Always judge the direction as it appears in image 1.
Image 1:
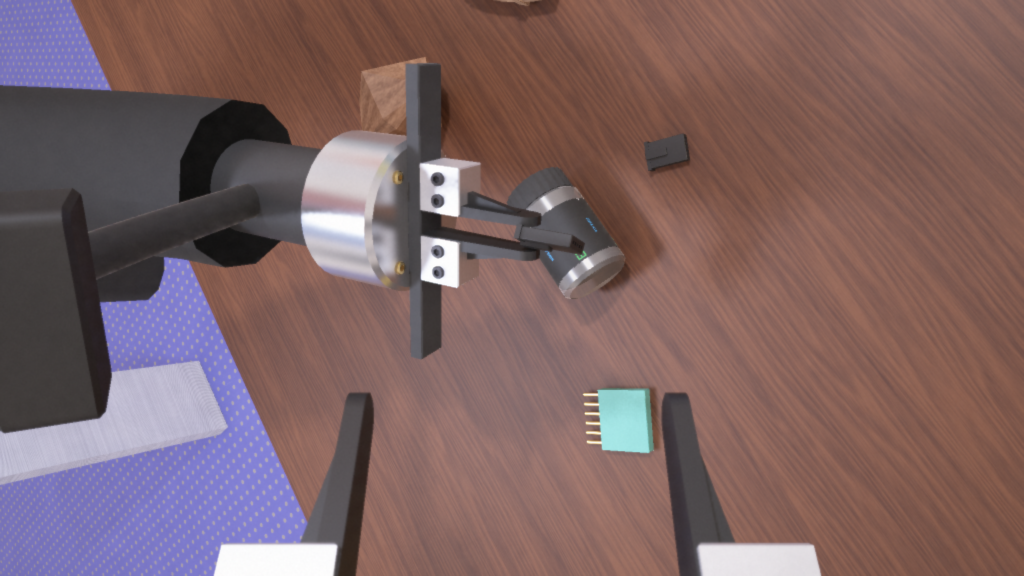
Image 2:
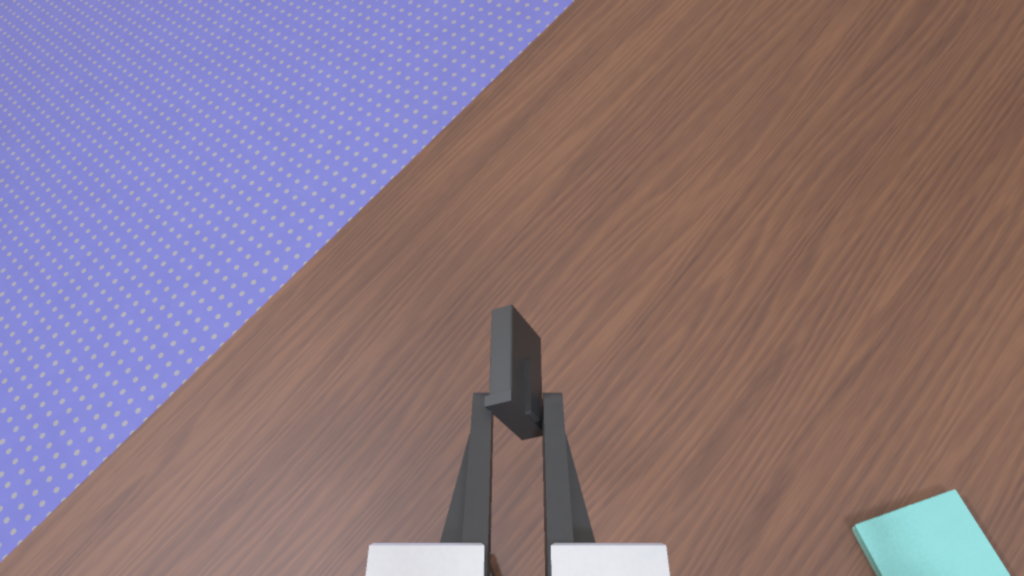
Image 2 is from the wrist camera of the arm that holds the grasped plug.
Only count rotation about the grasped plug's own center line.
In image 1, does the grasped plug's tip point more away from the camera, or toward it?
Toward

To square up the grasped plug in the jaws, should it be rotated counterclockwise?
Yes

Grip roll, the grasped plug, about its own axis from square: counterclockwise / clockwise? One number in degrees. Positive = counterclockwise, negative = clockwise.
-26.2
